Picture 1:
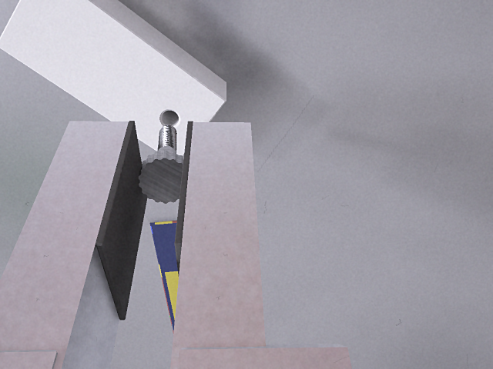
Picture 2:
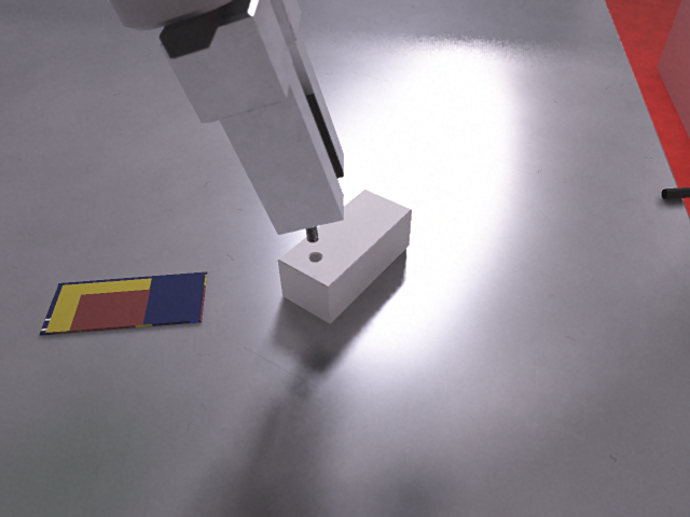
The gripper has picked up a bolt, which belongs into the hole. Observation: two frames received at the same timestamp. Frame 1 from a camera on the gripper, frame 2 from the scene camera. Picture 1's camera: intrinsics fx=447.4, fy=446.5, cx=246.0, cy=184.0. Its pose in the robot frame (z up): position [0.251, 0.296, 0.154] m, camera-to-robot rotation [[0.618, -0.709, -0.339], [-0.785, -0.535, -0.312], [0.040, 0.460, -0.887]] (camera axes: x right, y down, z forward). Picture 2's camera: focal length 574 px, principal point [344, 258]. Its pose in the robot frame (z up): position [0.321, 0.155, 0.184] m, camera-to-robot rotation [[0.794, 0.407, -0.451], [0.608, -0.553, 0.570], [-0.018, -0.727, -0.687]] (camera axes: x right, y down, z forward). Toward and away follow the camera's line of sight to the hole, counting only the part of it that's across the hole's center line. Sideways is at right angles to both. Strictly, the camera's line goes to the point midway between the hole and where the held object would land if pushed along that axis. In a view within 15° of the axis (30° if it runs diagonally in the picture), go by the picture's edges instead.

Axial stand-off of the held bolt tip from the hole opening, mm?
10.7 mm
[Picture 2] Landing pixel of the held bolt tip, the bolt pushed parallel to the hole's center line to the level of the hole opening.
[314, 258]
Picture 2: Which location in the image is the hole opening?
[315, 257]
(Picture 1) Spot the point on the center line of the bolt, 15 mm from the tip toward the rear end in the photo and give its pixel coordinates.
[166, 154]
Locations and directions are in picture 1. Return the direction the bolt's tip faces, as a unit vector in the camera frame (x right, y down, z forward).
[-0.13, -0.49, 0.86]
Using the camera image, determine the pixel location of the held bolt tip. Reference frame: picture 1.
[168, 132]
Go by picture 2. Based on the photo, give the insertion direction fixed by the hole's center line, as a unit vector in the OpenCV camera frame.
[0.02, 0.73, 0.69]
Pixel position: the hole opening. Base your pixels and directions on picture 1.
[170, 119]
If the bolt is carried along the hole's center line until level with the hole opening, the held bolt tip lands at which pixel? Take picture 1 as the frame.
[172, 119]
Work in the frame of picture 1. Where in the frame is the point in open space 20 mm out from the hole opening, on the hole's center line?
[161, 143]
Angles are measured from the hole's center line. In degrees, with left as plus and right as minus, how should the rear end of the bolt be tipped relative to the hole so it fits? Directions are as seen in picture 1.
+5°
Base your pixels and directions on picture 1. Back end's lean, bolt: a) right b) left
a
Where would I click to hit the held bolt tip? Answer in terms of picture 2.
[313, 238]
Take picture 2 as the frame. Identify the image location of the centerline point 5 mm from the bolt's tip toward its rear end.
[311, 230]
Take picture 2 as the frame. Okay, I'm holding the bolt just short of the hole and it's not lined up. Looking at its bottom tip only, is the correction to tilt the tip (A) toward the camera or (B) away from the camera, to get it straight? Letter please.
A
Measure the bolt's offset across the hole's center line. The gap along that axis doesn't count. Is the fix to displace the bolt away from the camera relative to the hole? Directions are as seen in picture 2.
Yes
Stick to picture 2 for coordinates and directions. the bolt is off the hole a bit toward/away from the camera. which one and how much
toward, 0.6 mm
